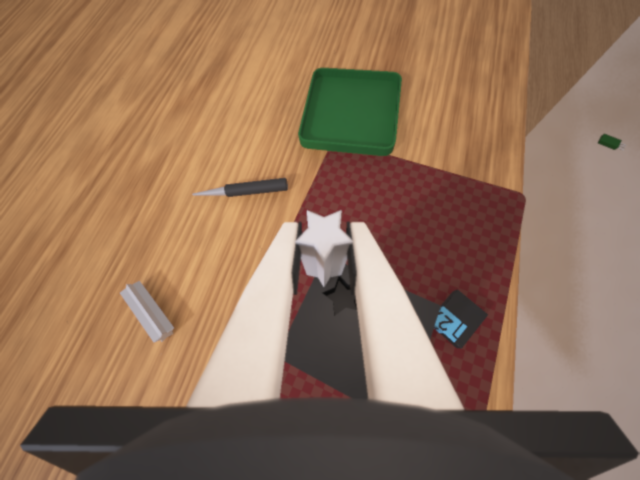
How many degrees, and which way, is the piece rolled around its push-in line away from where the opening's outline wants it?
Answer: 25° counterclockwise.

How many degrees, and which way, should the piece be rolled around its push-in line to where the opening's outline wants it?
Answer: 25° clockwise.

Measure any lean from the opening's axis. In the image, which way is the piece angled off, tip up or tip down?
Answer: Tip up

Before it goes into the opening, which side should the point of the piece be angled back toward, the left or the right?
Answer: It should be angled back toward the right.

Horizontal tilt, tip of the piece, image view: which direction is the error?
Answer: Left

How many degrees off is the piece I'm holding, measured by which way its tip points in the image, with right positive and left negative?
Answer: -3°

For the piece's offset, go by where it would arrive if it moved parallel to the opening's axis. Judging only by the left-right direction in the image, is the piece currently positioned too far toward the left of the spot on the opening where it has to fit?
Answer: Yes

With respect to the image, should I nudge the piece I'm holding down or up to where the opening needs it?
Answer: down

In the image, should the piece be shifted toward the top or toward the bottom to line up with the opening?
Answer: Toward the bottom
